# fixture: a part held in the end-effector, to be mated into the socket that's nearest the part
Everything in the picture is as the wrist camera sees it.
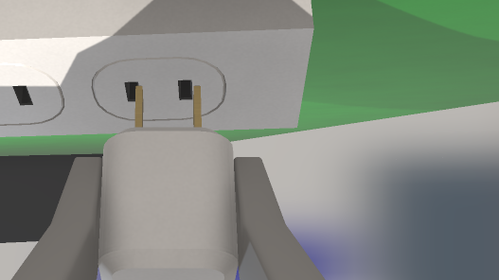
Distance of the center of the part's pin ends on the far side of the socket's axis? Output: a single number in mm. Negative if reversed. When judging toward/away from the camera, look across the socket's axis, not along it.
-11.7

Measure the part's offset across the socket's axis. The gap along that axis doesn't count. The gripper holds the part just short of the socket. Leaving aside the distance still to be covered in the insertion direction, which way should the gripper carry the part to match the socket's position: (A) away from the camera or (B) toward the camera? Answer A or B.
A

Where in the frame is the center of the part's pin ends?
(168, 93)

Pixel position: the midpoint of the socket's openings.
(159, 91)

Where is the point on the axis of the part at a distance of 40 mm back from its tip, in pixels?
(168, 259)

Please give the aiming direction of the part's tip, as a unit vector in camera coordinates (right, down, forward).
[0.00, -0.89, 0.46]

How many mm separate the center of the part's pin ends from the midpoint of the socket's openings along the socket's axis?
8.8 mm

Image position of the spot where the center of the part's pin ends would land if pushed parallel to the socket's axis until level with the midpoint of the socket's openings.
(168, 61)

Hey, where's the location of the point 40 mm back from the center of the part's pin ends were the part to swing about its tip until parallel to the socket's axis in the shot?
(168, 259)

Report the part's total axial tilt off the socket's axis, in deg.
0°
